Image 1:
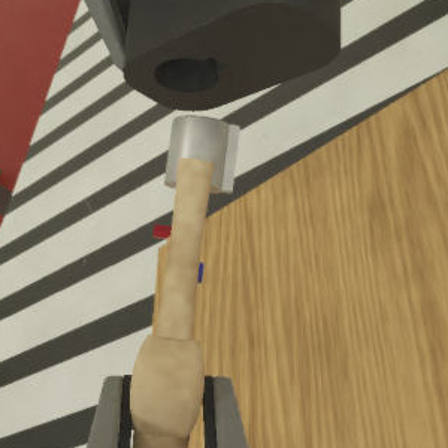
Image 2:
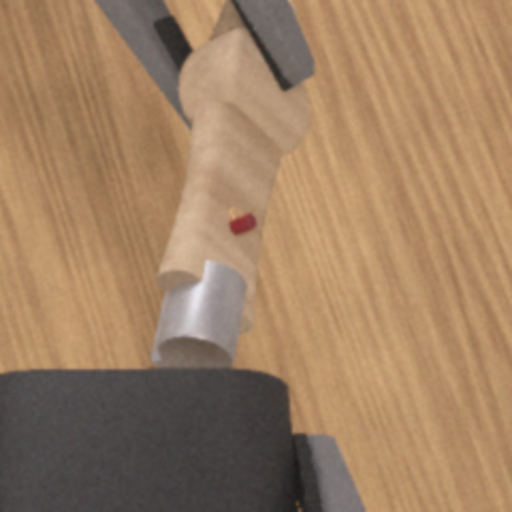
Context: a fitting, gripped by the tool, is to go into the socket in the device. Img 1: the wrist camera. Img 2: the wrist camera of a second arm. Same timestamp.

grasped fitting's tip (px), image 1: [201, 122]
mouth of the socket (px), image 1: [186, 76]
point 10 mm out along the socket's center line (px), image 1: [182, 133]
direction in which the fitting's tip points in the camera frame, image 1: [0.13, -0.98, 0.13]
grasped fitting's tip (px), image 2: [195, 356]
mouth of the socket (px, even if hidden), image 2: [198, 397]
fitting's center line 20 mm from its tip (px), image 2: [222, 217]
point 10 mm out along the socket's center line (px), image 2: [194, 312]
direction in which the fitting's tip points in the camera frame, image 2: [-0.21, 0.78, -0.59]
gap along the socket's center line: 0.006 m
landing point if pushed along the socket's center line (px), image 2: [197, 410]
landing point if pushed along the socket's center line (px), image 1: [203, 87]
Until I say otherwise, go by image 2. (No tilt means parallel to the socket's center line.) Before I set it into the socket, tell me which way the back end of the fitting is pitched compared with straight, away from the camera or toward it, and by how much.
Away from the camera by 9°
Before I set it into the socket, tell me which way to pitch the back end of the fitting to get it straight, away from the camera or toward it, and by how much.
Toward the camera by 9°
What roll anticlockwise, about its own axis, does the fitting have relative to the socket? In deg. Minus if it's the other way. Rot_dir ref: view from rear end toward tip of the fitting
-44
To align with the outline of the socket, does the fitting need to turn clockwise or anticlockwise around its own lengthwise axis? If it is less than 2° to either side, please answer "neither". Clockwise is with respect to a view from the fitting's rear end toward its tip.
anticlockwise
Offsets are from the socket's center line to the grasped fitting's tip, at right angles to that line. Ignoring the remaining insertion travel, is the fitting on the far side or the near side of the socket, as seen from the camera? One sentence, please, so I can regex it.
It is on the far side.
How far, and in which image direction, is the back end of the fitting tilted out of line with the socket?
12° to the right
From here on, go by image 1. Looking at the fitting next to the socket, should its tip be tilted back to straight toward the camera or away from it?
Its tip should be tilted back away from the camera.
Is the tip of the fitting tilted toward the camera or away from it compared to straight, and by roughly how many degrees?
Toward the camera, 14°
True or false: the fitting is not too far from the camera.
False
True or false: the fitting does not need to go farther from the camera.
True
